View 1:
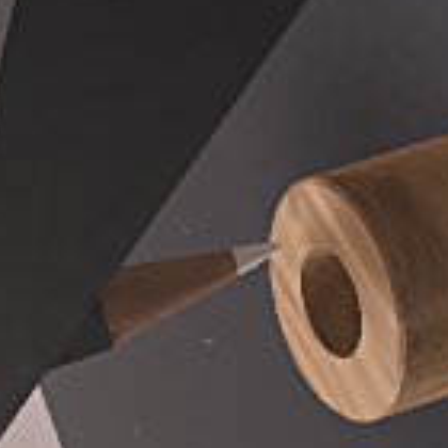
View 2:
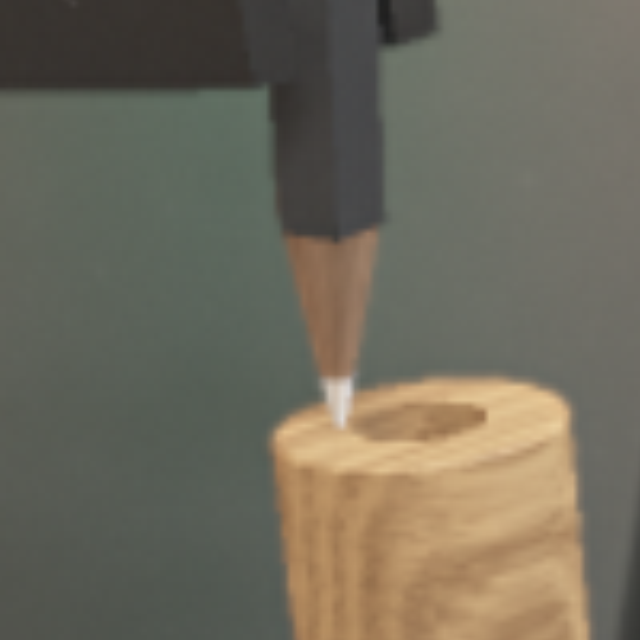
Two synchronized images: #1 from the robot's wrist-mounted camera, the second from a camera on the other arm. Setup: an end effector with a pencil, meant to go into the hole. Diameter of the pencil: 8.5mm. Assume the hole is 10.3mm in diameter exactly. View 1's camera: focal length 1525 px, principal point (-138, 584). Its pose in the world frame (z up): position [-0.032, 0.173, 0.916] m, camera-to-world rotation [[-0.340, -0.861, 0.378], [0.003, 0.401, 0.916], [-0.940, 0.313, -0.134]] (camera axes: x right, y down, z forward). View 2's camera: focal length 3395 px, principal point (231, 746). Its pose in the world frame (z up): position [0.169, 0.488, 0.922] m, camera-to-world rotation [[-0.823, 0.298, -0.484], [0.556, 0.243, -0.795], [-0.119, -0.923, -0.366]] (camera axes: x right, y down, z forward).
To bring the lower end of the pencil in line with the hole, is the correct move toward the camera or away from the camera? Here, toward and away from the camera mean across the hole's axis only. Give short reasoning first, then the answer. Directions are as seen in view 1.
View 1: leading end at (279, 246), hole at (330, 303)
View 2: leading end at (339, 423), hole at (419, 421)
Let g be the gap along the axis, d the offset away from view 1's camera, and s the offset downward in view 1
s ≈ -6.3 mm
In view 1 it looks 2.8 mm out along the axis: 0.89 g + 0.45 d + 0.01 s = 2.8
In view 2 it looks 0.6 mm out along the axis: 0.96 g - 0.28 d + 0.03 s = 0.6
Solving: g = 1.7 mm, d = 3.0 mm
=> toward
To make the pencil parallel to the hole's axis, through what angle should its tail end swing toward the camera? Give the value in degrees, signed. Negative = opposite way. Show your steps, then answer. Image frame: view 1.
If it were straight, the pencil would be seen about 64° from end-on
It's seen about 79° from end-on
Its tail end leans 79 - 64 = 15° away from the camera, so its leading end points toward the camera
=> +15
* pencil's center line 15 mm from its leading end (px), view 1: (120, 302)
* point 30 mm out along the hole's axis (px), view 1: (19, 402)
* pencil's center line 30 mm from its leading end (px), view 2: (322, 45)
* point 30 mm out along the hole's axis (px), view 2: (377, 21)
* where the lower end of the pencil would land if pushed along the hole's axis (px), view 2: (342, 445)
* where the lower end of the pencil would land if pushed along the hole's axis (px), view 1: (296, 240)
